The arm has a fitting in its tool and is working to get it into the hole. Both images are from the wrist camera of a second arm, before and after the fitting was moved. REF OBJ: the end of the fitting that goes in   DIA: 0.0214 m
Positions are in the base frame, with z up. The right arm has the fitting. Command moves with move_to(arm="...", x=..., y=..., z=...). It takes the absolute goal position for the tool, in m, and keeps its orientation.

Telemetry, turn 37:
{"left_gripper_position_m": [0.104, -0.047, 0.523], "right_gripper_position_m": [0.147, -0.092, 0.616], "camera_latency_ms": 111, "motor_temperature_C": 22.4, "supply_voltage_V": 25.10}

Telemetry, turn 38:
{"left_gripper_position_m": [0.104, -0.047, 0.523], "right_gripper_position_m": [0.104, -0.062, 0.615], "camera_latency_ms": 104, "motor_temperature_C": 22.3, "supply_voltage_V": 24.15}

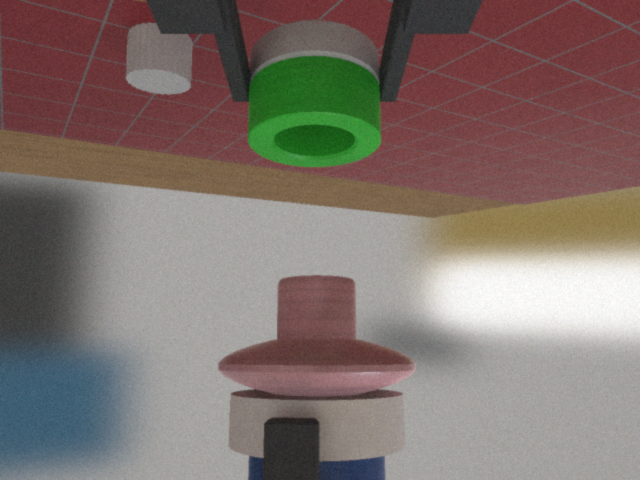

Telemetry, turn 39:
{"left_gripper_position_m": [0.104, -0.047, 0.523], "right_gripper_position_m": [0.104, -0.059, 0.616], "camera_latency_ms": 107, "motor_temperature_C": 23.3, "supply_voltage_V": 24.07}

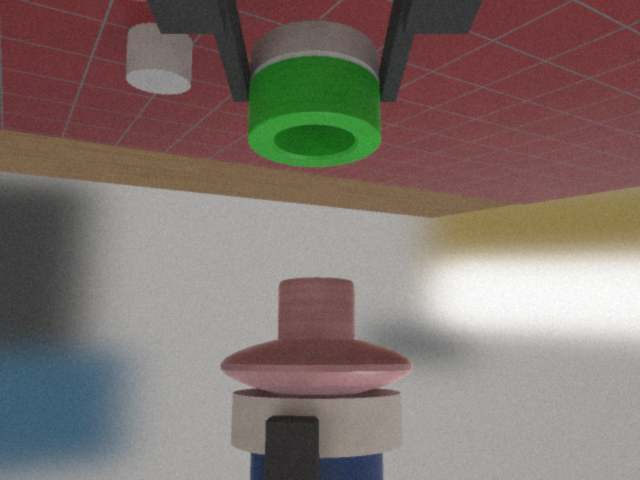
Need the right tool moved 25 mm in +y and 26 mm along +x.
move_to(arm="right", x=0.130, y=-0.034, z=0.616)

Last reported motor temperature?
23.3 C

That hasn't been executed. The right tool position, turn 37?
[0.147, -0.092, 0.616]
